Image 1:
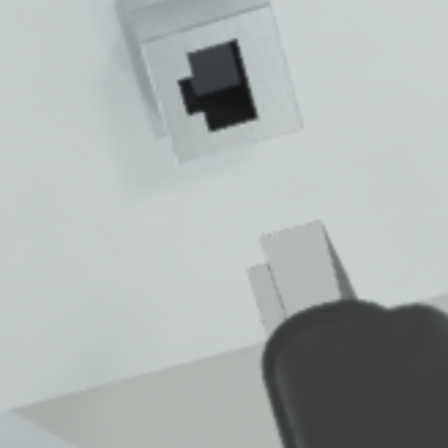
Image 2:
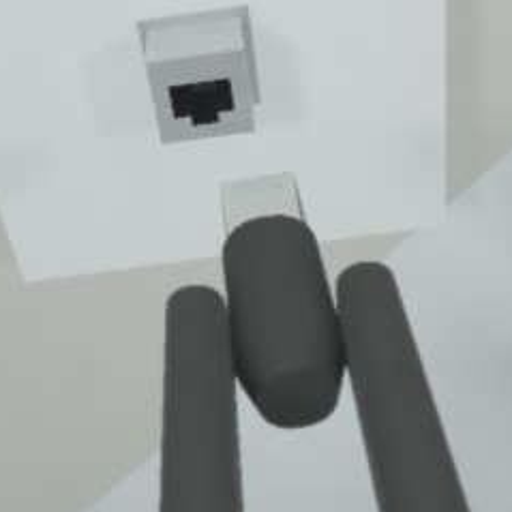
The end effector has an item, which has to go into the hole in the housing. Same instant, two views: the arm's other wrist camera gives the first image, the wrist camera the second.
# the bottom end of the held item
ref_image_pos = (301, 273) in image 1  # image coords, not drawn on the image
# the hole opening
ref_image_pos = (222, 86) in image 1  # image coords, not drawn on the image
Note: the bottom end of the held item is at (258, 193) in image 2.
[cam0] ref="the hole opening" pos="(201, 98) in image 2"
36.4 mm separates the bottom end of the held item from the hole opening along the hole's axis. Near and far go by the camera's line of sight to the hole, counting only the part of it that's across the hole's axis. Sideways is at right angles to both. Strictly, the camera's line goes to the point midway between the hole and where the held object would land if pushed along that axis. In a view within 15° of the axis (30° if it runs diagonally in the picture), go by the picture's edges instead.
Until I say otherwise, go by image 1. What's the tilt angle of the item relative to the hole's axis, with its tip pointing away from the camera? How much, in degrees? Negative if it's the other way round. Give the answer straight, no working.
-2
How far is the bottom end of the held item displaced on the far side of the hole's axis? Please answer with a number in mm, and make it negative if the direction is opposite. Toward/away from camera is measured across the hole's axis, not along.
8.6
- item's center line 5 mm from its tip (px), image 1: (312, 300)
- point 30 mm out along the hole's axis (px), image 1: (266, 177)
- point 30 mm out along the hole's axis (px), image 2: (203, 181)
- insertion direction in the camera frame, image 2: [-0.05, -0.52, 0.85]
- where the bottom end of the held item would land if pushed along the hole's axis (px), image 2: (245, 90)
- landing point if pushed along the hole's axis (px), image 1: (241, 142)
